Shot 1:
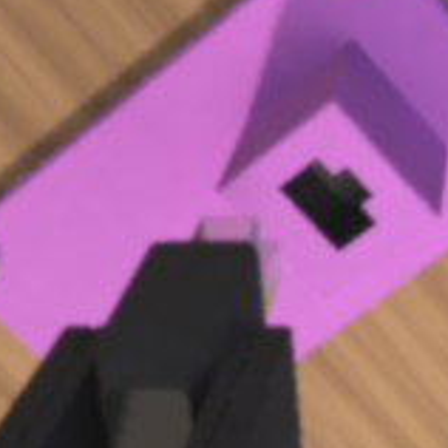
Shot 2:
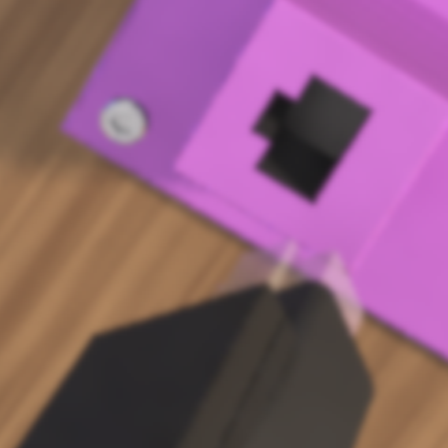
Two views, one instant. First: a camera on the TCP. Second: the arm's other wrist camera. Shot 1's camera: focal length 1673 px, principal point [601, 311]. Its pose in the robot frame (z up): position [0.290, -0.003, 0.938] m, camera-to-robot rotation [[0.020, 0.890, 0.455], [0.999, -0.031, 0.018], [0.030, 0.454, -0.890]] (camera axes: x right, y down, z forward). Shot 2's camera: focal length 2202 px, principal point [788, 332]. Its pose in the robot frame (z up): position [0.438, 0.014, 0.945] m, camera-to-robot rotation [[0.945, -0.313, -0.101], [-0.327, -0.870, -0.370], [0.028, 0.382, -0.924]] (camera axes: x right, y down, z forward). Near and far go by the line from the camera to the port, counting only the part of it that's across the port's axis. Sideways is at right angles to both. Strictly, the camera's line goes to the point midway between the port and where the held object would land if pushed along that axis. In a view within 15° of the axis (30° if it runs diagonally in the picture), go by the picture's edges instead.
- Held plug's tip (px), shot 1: [235, 258]
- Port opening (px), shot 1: [327, 205]
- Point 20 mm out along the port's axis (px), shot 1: [309, 271]
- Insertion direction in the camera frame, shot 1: [-0.03, -0.45, 0.89]
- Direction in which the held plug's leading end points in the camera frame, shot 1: [-0.02, -0.43, 0.90]
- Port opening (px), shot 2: [313, 139]
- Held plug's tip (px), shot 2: [292, 297]
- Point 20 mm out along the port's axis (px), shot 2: [275, 205]
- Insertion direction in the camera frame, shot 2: [-0.03, -0.38, 0.92]
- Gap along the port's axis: 20.3 mm
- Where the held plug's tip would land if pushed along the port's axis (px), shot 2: [328, 223]
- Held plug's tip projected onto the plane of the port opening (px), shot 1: [260, 192]
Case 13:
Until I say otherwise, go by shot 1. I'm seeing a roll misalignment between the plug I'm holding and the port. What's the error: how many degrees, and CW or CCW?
38° CW
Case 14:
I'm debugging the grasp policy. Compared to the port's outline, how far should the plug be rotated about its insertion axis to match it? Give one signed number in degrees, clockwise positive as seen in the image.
-38°
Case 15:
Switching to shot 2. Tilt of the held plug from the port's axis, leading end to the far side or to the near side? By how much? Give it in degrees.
Near side, 2°
